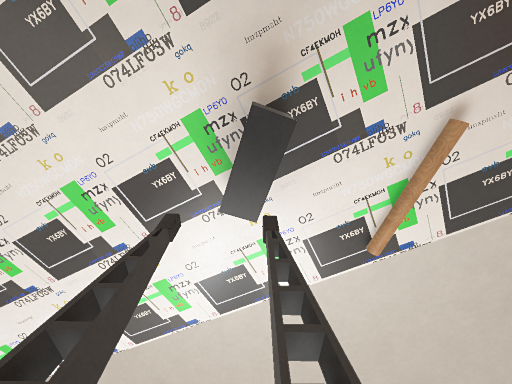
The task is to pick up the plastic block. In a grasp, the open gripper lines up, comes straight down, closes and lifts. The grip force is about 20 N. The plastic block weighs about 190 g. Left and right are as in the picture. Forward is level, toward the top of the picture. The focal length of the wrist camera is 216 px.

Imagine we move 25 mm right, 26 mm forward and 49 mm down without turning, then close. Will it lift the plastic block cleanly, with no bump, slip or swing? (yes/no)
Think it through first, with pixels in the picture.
Open fingertips: (222, 165) and (289, 166)
Their height above the table: 46 mm
Way in: clear.
The fingers overlap it by 11 mm from their tips.
Width at the pads: 41 mm
Once gripped, the pads press on it about 15° from head-on.
Weight: about 190 g
Center of mass: (254, 160), 1 mm horizontally from the middle of where it's gripped
The pads can hold that.
Answer: yes

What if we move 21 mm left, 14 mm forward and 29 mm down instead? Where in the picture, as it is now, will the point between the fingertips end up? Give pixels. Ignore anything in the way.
(200, 187)

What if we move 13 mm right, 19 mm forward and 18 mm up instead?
(236, 209)
